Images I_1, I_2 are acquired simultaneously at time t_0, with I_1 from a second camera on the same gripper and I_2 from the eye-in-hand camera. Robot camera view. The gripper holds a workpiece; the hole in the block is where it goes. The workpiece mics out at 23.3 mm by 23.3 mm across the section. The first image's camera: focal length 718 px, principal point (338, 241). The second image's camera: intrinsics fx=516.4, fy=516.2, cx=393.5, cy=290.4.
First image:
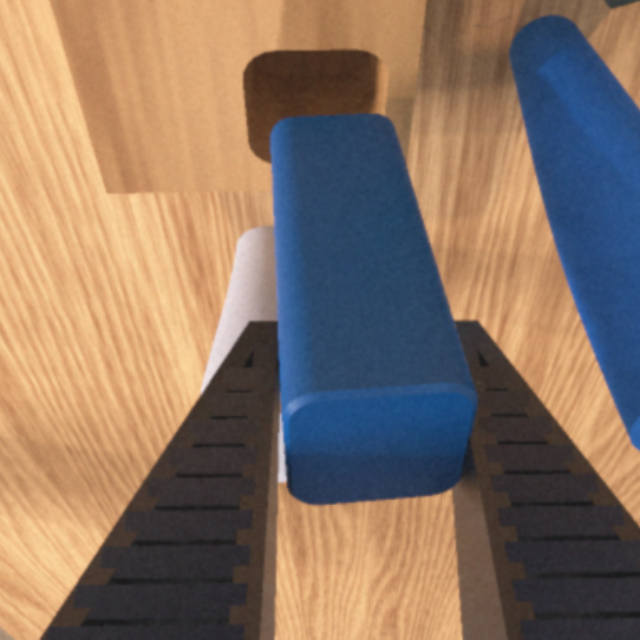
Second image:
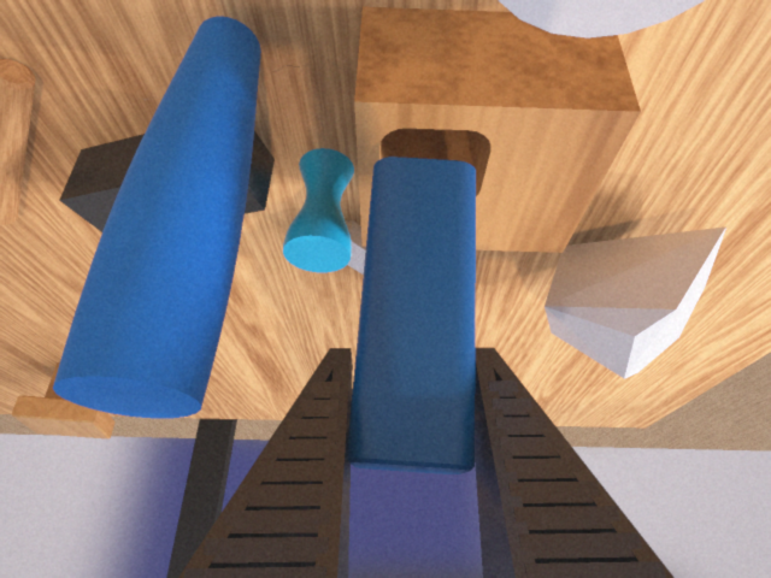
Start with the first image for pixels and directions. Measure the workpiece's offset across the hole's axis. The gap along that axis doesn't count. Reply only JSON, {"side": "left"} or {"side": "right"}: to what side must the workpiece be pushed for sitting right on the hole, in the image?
{"side": "left"}
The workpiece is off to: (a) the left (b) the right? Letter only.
b
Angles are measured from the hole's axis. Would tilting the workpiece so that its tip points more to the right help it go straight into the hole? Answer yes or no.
yes
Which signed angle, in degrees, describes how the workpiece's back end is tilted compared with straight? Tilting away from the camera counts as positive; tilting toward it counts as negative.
-8°
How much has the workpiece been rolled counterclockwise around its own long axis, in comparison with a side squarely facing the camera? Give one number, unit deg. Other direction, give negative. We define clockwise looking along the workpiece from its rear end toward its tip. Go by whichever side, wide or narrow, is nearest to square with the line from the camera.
-8
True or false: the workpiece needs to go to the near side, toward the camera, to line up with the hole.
True
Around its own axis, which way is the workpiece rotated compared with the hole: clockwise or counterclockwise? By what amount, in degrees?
0°
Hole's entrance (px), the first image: (315, 111)
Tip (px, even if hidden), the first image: (333, 166)
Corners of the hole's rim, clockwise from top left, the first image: (239, 50), (390, 49), (381, 163), (250, 165)
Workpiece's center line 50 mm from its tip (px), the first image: (364, 364)
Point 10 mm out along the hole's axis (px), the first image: (317, 143)
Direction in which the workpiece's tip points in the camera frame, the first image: [-0.09, -0.63, 0.77]
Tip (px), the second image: (422, 186)
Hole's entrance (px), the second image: (432, 169)
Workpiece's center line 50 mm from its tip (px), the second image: (412, 394)
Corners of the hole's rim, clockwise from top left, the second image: (379, 127), (496, 131), (476, 205), (379, 202)
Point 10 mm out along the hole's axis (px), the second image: (433, 200)
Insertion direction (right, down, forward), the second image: [0.02, -0.87, 0.49]
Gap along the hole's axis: 10.4 mm
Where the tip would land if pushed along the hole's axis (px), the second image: (422, 154)
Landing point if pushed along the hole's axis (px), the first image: (330, 132)
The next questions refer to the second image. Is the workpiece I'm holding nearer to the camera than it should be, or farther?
It's nearer than it should be.
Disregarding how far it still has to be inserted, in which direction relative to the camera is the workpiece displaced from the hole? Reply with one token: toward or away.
toward
